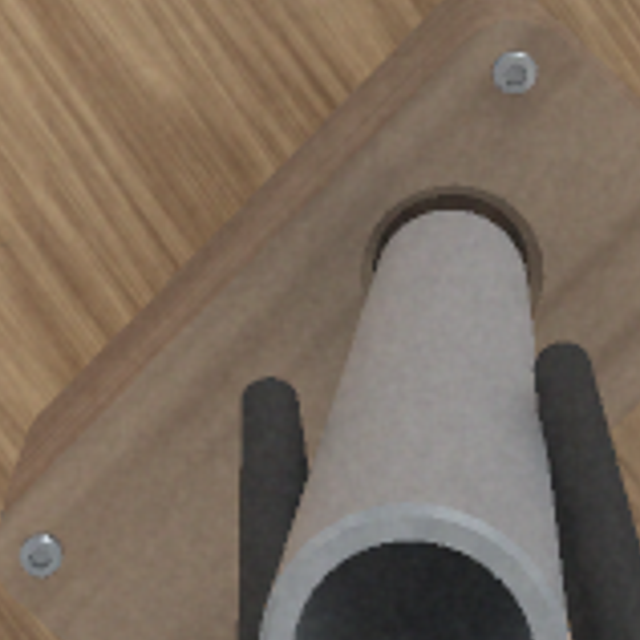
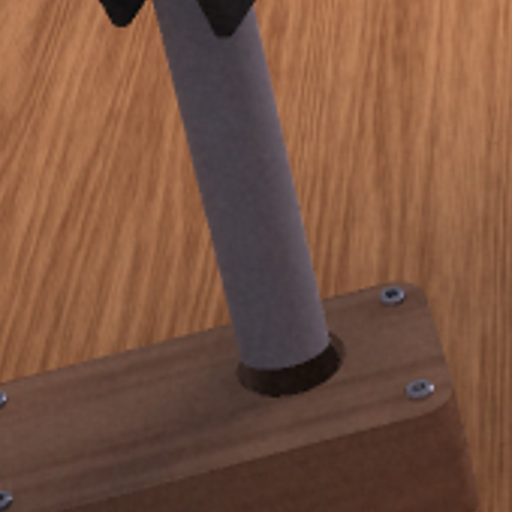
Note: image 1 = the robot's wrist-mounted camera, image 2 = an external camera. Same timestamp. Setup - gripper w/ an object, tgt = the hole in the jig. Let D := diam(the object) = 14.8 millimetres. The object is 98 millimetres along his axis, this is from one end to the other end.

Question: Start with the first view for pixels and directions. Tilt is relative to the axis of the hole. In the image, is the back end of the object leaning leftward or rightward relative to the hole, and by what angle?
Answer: Leftward, 3°

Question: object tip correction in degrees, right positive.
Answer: -3

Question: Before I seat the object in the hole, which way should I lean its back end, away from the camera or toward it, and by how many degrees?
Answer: Away from the camera, by 10 degrees.

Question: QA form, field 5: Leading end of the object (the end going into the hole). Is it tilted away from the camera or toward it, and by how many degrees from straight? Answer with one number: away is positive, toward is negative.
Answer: 10°
